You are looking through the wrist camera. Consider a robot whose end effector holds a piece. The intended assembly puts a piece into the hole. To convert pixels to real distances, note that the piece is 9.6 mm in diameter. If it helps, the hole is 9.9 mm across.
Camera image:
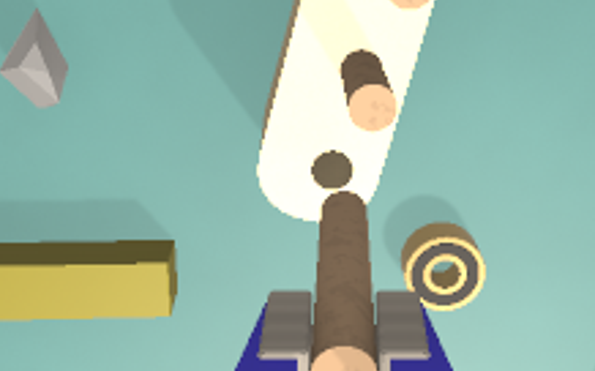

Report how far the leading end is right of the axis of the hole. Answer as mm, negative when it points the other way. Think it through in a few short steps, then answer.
Leading end at x=343, y=212, hole at x=332, y=170
Gap along the axis ≈ 29.5 mm
Pushed straight in, it lands at x=337, y=166
Its miss has a component of 5.8 px right
Scale that way ≈ 4.24 px/mm
Offset = 5.8 / 4.24 = 1.4 mm
So: 1.4

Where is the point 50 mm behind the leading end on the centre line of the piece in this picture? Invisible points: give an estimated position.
x=343, y=331

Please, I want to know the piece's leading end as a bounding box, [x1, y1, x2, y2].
[320, 190, 367, 233]

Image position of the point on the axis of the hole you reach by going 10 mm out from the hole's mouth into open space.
x=334, y=184

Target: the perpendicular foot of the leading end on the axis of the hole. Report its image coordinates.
x=337, y=217

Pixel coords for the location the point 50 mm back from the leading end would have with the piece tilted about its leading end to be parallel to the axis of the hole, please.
x=360, y=331
